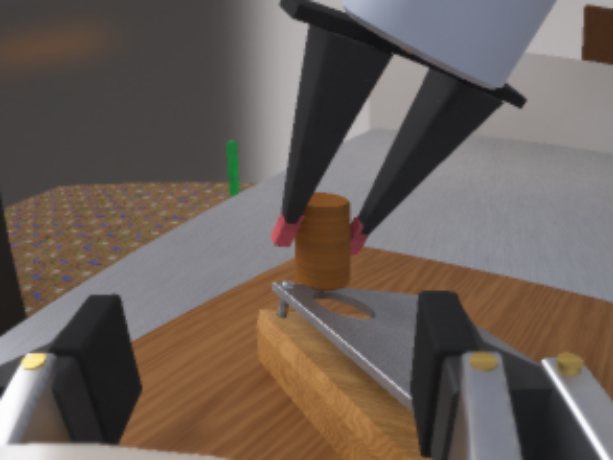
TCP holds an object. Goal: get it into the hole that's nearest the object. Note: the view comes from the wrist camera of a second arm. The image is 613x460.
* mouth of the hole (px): x=343, y=304
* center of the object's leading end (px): x=322, y=278
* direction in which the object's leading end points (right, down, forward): [0.01, 0.86, 0.51]
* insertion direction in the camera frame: [-0.24, 0.90, 0.37]
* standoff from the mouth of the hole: 3.5 mm
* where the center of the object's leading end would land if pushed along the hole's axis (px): x=321, y=285
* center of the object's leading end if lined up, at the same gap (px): x=345, y=297
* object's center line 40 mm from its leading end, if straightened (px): x=341, y=201
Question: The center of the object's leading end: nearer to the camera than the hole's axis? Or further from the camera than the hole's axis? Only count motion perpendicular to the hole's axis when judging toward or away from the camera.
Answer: further
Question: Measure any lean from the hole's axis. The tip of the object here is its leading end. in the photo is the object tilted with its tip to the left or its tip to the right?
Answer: right
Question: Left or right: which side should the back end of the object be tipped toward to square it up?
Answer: Right
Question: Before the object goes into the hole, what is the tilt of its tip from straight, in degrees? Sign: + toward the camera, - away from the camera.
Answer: -10°
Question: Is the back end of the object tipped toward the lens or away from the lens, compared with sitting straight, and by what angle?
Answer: Toward the lens, 10°
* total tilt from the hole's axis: 17°
